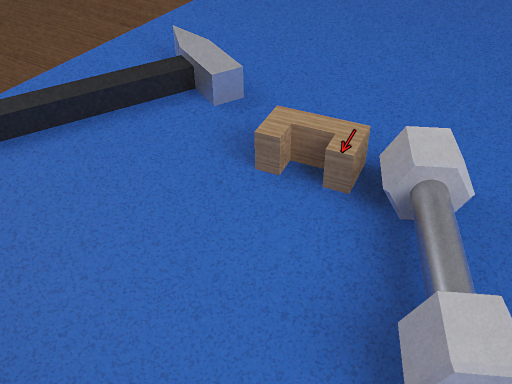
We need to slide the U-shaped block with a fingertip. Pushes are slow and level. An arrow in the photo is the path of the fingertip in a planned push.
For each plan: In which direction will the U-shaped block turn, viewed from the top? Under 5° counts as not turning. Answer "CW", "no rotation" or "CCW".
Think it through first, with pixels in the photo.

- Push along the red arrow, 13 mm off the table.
Center of mass: (313, 145)
Path: (354, 130) to (342, 150)
Looking along the push, its line passes 20 mm left of the center of mass.
Pushing on the left turns it clockwise.
Answer: CW
